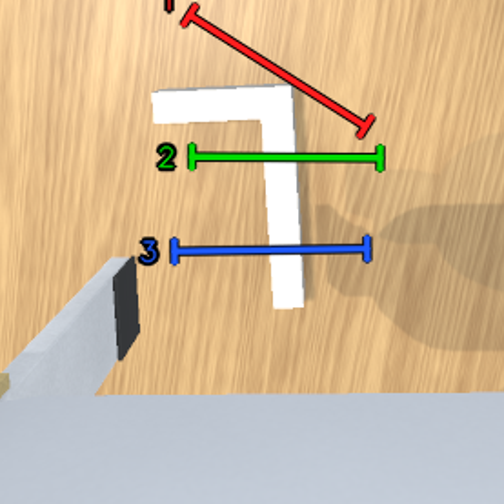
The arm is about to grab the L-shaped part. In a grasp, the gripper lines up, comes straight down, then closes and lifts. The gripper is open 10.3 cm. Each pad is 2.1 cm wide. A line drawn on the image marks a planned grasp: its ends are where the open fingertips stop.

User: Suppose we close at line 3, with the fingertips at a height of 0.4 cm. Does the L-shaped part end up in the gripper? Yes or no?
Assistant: Yes
